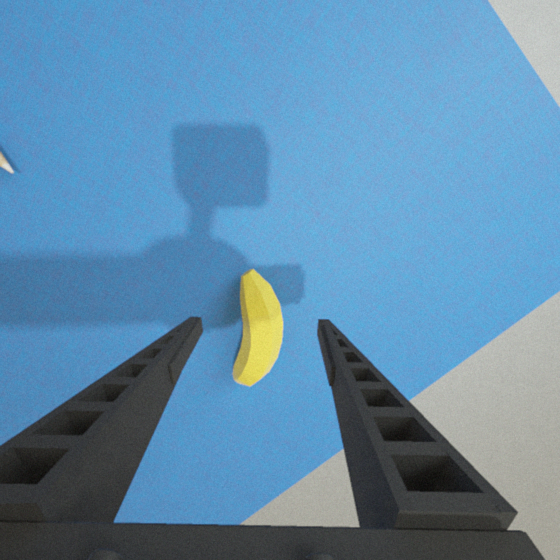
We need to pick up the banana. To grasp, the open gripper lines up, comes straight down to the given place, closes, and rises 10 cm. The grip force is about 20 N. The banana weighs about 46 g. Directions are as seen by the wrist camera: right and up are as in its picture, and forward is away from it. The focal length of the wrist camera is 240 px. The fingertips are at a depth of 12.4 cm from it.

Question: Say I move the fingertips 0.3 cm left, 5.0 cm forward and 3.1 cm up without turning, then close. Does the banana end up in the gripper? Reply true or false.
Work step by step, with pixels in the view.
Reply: Open fingertips: (220, 269) and (302, 270)
Their height above the table: 0.8 cm
Way in: clear.
The fingers overlap it by 0.4 cm from their tips.
They only catch its edge, so the first finger pushes it aside.
Answer: false
